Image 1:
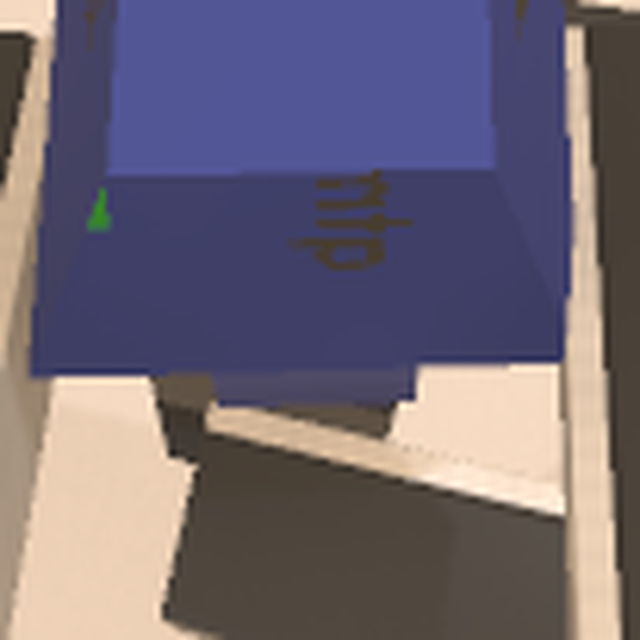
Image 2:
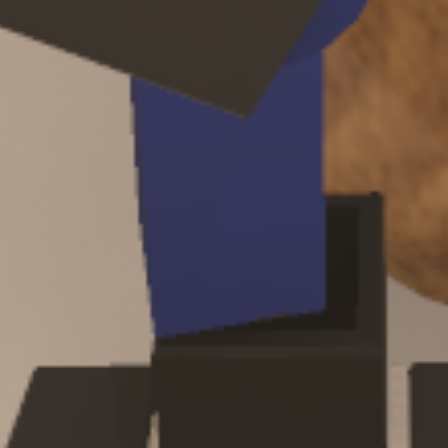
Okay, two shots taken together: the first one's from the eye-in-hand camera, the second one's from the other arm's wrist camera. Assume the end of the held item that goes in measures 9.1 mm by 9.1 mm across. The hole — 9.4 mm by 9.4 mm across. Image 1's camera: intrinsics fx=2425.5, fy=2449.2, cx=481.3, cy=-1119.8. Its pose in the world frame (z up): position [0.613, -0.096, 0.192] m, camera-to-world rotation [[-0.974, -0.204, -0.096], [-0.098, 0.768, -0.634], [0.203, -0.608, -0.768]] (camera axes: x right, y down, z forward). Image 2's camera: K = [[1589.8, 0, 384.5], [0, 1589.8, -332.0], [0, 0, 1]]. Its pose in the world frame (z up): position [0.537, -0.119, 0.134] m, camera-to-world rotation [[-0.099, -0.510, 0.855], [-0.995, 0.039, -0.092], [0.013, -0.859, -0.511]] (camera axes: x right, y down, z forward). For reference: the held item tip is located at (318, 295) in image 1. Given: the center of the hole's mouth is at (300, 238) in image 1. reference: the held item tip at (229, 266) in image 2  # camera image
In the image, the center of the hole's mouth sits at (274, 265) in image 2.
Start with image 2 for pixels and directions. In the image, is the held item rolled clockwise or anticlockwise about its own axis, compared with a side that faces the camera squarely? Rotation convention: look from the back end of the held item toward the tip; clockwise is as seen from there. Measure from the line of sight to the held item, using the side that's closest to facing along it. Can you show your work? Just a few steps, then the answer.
Across its tip, its midline runs from (150, 279) to (306, 254)
Square to the camera, that would run from (150, 273) to (307, 260)
So it's rolled about 6° anticlockwise
=> Anticlockwise
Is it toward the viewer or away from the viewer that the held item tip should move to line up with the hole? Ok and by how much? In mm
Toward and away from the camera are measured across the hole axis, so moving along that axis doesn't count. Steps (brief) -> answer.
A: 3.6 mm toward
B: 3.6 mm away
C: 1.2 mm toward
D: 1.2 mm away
Tip at (229, 266), hole at (274, 265)
Gap along the axis ≈ 1.3 mm
Pushed straight in, it lands at (230, 285)
Its miss has a component of 15.5 px toward the viewer
Scale that way ≈ 13.29 px/mm
Offset = 15.5 / 13.29 = 1.2 mm
=> D
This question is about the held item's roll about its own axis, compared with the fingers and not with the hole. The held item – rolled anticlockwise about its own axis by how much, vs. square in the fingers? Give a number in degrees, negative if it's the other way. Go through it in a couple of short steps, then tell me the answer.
Across its tip, its midline runs from (150, 279) to (306, 254)
Square in the fingers, that would run from (150, 278) to (306, 255)
So it's rolled about 1° anticlockwise
=> 1
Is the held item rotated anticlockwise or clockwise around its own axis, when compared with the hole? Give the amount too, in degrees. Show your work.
Across its tip, its midline runs from (150, 279) to (306, 254)
Matched to the hole, that would run from (150, 266) to (307, 267)
So it's rolled about 13° anticlockwise
=> Anticlockwise, 13°
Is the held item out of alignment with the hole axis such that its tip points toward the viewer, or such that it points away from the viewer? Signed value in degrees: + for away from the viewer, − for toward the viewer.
-2
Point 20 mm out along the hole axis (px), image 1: (307, 150)
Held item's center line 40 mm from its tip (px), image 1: (307, 71)
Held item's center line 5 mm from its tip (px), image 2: (226, 193)
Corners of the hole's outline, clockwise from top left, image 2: (200, 206), (359, 205), (356, 329), (181, 331)
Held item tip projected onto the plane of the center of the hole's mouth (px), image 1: (318, 299)
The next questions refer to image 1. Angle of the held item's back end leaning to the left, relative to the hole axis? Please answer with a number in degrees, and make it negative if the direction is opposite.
2
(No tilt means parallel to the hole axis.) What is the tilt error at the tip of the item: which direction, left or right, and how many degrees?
Right, 2°
